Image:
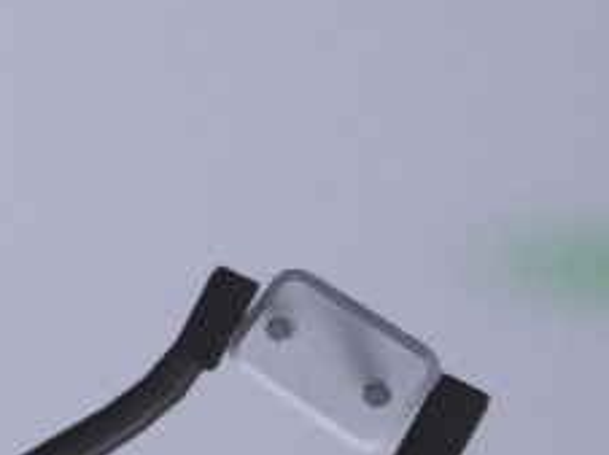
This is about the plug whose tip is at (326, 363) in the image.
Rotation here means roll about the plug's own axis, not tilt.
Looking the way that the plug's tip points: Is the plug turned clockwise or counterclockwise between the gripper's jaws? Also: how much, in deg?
8° counterclockwise
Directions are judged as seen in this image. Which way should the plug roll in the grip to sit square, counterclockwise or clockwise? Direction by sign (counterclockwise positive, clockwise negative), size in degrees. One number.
8
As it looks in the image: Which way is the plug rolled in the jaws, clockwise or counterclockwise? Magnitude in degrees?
8° clockwise
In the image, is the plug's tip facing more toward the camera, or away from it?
Toward
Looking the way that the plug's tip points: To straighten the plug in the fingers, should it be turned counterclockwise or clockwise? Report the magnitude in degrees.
8° clockwise
